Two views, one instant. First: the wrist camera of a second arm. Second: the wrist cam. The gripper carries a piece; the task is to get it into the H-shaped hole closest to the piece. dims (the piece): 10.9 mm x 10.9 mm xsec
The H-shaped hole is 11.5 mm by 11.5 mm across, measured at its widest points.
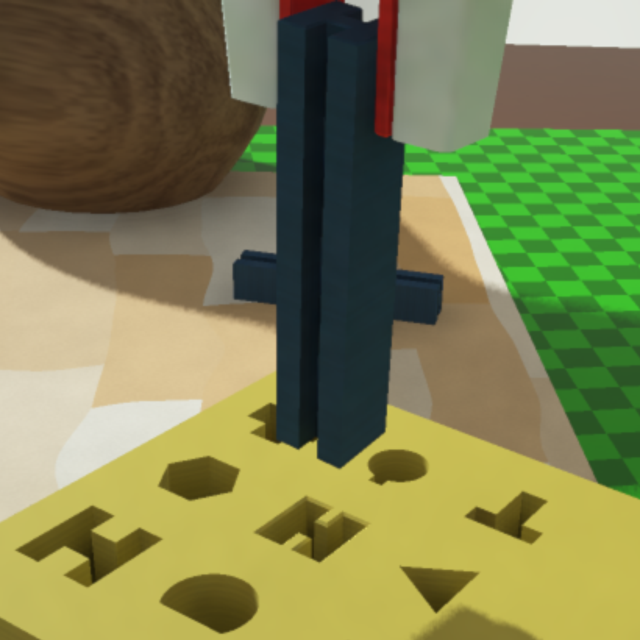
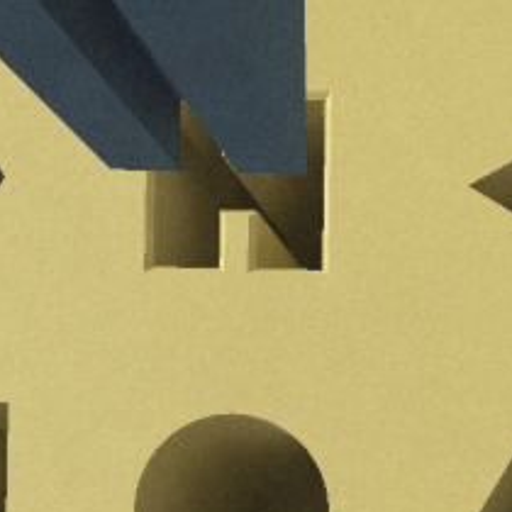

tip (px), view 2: [208, 74]
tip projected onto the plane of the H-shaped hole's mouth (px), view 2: [284, 183]
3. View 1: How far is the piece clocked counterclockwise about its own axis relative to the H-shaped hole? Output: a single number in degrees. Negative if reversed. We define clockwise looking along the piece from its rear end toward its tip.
1
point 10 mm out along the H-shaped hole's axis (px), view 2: [191, 121]
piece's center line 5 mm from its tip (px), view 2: [186, 40]
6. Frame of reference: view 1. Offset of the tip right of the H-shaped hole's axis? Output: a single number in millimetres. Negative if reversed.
2.5
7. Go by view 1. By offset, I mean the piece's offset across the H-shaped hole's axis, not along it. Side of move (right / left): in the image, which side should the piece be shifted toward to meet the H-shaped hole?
Left
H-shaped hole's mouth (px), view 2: [237, 181]
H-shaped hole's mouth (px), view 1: [313, 527]
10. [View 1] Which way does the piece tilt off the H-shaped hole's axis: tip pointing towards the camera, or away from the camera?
away
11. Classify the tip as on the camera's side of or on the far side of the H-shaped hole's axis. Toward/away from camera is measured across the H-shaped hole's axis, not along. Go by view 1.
camera's side
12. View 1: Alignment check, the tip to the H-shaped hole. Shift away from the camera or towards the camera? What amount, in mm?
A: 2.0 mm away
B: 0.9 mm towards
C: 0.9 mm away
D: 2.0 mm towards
A
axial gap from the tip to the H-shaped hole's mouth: 16.9 mm
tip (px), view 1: [331, 437]
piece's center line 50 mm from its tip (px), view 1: [343, 91]
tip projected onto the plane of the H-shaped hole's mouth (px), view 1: [329, 535]
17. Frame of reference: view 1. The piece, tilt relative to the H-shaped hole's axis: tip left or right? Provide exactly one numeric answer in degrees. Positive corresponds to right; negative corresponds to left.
-1
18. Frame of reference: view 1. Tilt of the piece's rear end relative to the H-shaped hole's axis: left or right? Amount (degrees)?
right, 1°
